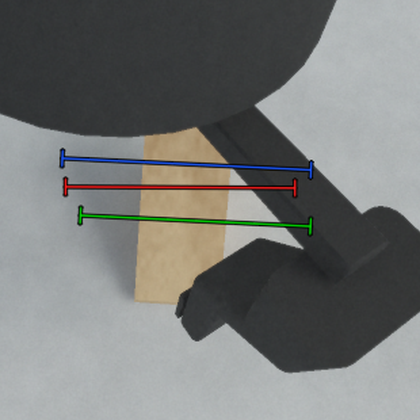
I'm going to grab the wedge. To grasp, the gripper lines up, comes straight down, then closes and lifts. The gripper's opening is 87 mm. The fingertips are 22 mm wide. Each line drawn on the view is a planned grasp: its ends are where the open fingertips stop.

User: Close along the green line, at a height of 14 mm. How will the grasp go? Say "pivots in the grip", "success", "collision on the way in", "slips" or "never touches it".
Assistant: success
